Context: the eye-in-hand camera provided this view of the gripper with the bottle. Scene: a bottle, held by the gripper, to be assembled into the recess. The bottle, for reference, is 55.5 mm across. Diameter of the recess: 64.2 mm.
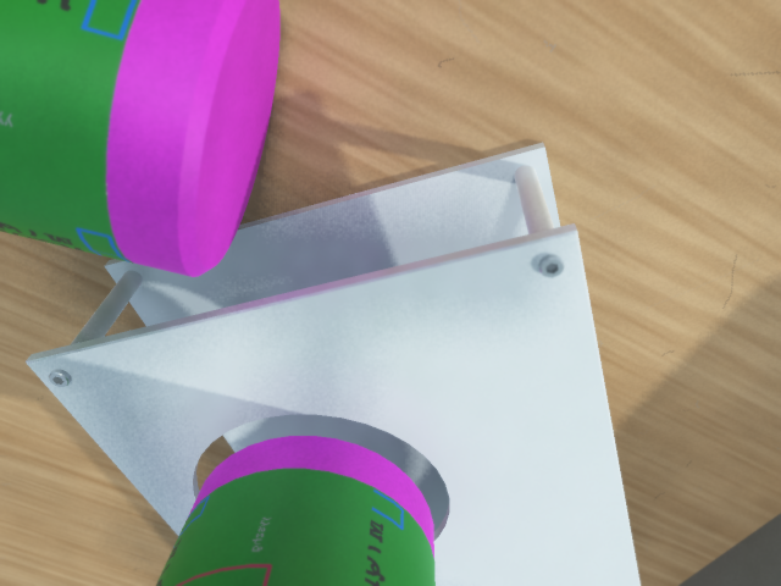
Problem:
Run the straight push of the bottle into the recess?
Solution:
No. Swing the bottle's back end 11° further from the camera, pivoting on its leading end. Shift the bottle 4 mm further from the camera. Then push it straight in.
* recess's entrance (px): (321, 503)
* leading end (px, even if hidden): (315, 526)
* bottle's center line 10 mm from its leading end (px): (308, 561)
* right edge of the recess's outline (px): (446, 522)
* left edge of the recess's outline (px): (192, 483)
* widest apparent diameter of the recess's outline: 258 px
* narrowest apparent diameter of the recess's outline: 156 px
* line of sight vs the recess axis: 56°
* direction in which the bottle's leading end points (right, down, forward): [0.03, -0.40, 0.92]
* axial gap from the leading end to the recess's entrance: 9 mm
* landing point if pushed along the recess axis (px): (321, 493)
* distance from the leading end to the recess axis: 4 mm
